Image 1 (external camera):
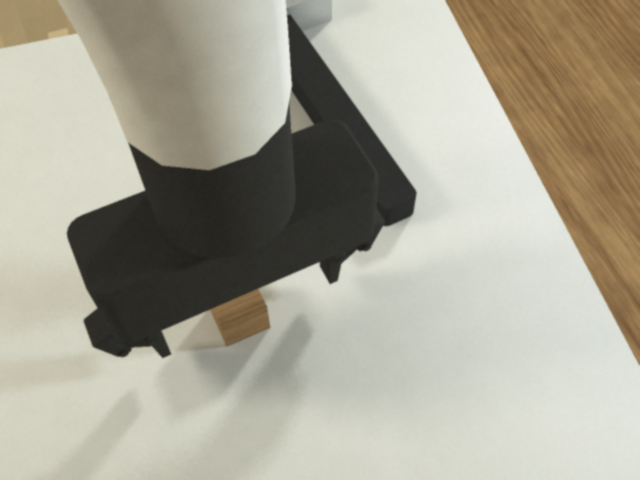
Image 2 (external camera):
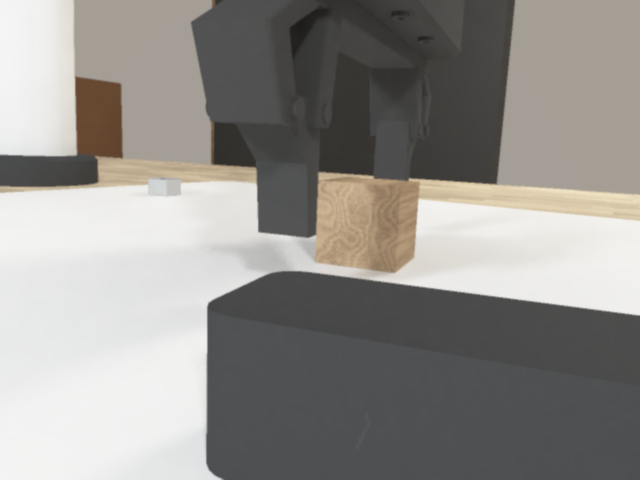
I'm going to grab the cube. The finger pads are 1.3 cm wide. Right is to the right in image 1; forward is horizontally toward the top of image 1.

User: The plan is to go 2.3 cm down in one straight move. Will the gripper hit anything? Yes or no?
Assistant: Yes
